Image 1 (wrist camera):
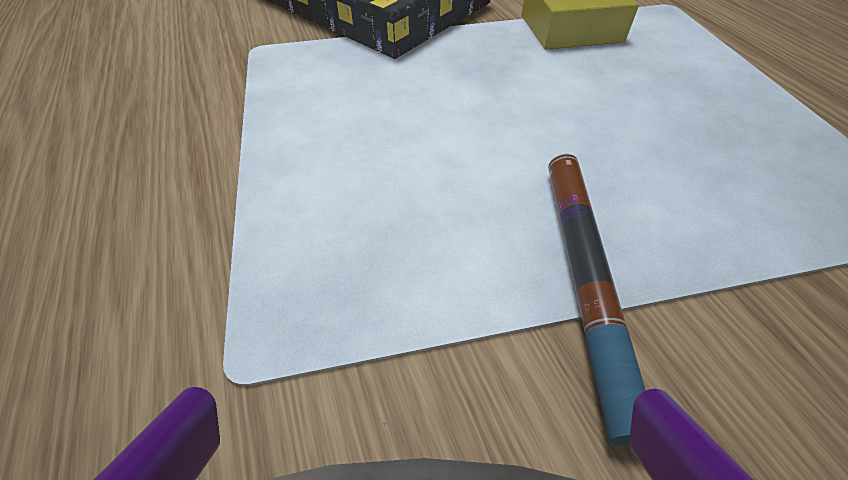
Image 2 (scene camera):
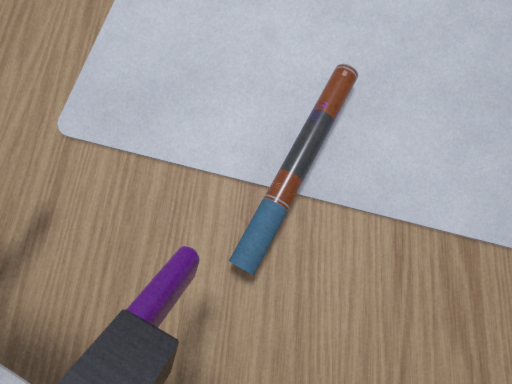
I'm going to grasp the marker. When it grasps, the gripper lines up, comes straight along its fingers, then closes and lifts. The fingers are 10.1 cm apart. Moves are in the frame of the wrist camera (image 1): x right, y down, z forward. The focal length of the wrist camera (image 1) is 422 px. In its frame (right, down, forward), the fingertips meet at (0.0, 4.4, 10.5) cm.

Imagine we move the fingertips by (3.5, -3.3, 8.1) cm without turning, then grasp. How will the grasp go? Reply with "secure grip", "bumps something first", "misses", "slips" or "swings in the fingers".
secure grip

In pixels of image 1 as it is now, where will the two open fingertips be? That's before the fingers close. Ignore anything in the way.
(389, 265) and (618, 266)

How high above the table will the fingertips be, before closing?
1.1 cm

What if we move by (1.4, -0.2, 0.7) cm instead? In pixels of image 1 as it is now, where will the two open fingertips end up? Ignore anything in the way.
(285, 398) and (668, 399)

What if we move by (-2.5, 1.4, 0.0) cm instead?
(120, 473) and (526, 475)

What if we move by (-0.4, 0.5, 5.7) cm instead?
(282, 369) and (545, 370)

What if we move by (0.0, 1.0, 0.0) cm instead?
(221, 455) and (627, 457)

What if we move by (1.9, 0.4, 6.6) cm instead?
(345, 358) and (594, 359)

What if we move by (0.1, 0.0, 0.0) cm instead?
(226, 417) and (633, 419)

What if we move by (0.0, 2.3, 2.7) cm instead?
(262, 454) and (586, 456)
